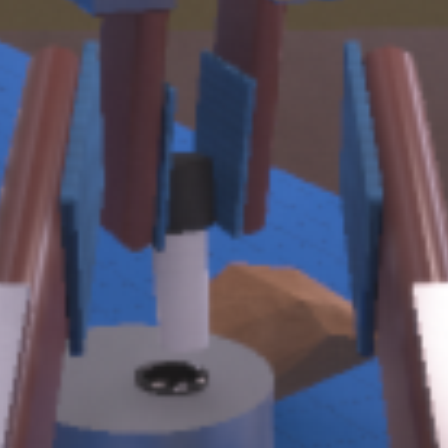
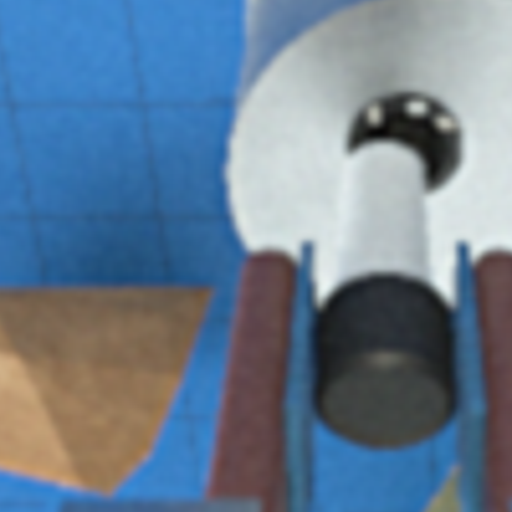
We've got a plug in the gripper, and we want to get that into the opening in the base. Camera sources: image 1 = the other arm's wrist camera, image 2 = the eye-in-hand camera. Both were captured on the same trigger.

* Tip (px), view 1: (184, 345)
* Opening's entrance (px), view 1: (171, 374)
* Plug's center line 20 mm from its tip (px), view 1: (179, 249)
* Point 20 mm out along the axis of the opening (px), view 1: (173, 283)
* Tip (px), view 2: (383, 174)
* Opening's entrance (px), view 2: (405, 149)
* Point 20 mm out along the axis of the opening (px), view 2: (407, 237)
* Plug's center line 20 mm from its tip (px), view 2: (384, 286)
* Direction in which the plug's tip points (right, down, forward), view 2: [0.00, -0.64, 0.77]
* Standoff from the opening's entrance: 6 mm
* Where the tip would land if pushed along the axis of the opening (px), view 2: (383, 148)
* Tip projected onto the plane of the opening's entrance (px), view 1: (184, 372)
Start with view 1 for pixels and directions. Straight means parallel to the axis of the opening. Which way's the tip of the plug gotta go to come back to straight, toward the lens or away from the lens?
Away
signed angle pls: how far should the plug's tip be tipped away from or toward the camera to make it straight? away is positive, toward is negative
+7°
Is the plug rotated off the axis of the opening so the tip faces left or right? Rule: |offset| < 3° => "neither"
Right
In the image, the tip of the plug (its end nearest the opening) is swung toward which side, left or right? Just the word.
right
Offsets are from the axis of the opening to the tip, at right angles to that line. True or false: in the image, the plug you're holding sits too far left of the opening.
False
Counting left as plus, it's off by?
-3 mm
